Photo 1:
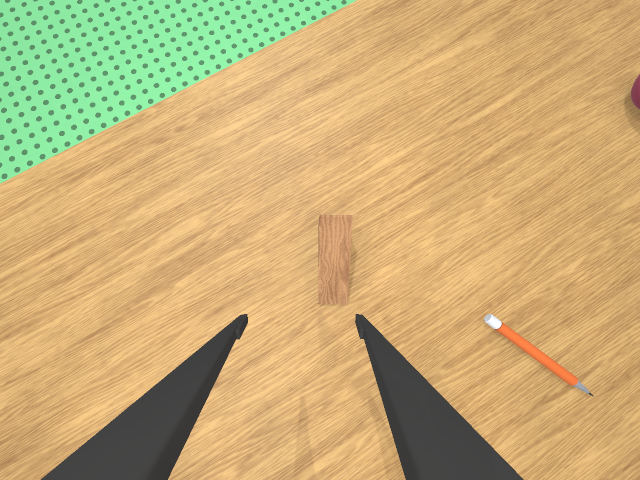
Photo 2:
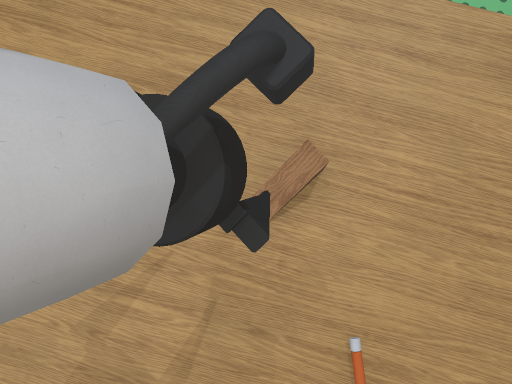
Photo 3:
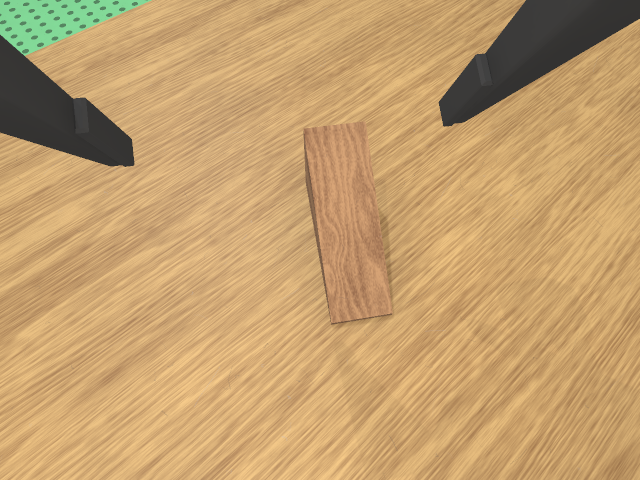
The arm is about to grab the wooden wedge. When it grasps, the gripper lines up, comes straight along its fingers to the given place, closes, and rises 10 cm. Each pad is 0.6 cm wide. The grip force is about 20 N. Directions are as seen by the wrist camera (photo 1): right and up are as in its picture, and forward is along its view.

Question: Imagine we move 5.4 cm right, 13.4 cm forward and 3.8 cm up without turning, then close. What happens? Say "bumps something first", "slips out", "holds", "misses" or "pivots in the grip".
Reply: bumps something first

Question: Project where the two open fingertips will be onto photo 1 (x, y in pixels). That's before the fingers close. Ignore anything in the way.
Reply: [332, 245] and [387, 245]

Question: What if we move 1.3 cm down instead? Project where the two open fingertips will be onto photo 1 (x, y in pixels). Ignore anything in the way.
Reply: [248, 340] and [355, 340]

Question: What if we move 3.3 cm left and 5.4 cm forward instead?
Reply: [226, 296] and [304, 296]

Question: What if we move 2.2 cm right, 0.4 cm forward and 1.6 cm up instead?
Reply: [287, 288] and [391, 288]

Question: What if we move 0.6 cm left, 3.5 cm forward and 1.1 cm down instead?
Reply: [253, 317] and [339, 317]
